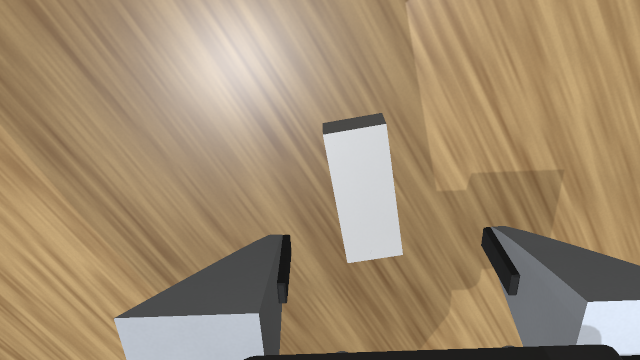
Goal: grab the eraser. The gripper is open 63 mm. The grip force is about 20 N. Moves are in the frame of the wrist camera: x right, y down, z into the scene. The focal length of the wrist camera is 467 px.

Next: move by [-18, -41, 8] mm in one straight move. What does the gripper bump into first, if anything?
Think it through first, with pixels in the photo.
Path of the gripper's tip: [386, 239] to [330, 117]
Height above the table: 31 mm to 5 mm
Nothing is in the way.
Answer: Nothing

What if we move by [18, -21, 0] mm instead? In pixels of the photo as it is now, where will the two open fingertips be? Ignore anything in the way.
[343, 179] and [534, 172]

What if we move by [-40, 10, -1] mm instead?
[169, 275] and [360, 268]

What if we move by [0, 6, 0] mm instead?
[291, 260] and [481, 253]
